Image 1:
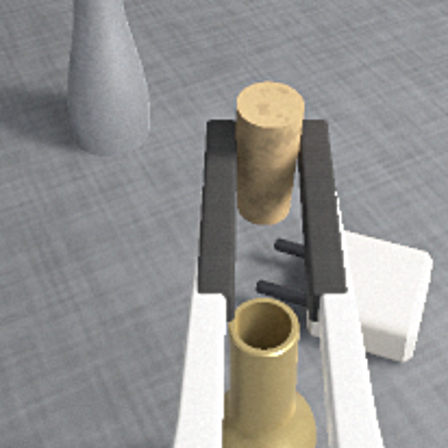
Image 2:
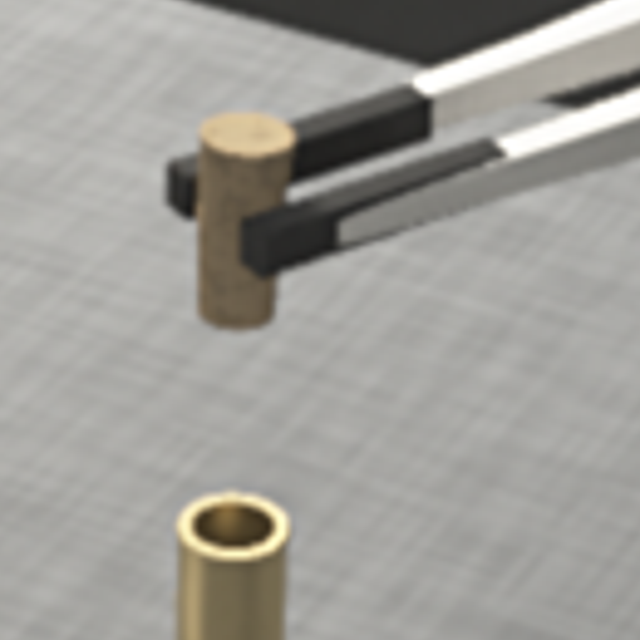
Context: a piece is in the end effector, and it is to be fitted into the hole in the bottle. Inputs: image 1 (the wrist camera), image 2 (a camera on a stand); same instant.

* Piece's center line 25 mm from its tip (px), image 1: (270, 111)
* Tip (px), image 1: (263, 204)
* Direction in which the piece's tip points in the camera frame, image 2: [-0.08, 0.87, 0.48]

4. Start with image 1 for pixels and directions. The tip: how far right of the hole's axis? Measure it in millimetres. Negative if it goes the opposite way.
-0.5
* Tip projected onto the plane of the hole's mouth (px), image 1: (261, 321)
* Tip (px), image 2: (235, 312)
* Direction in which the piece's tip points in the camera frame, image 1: [-0.04, 0.81, 0.59]
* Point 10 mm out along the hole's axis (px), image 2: (235, 465)
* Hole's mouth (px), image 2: (233, 525)

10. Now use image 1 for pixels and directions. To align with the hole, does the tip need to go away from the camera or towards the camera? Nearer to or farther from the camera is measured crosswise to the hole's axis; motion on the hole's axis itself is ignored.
Towards

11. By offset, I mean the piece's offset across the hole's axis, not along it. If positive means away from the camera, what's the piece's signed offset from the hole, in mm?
+1.1 mm

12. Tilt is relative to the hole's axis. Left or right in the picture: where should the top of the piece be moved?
Left
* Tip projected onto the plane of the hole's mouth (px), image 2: (229, 529)
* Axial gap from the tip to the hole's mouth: 35.5 mm
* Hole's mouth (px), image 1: (263, 325)
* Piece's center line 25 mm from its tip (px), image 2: (246, 145)
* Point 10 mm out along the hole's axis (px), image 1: (264, 294)
